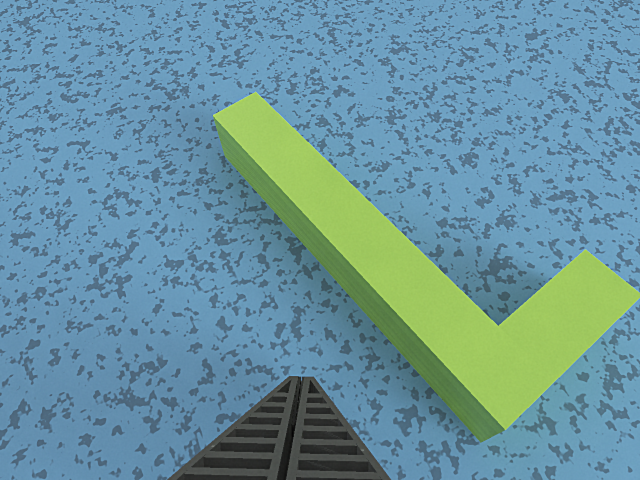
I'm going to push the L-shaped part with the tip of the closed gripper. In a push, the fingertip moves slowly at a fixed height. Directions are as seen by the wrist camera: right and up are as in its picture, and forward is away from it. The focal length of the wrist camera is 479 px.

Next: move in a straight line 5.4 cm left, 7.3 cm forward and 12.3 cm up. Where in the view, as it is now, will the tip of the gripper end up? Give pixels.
[189, 67]

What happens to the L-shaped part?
It slides along with almost no turn.

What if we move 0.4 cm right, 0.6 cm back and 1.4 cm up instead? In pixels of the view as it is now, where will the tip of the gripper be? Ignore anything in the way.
[313, 347]

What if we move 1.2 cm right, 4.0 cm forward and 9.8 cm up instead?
[337, 102]
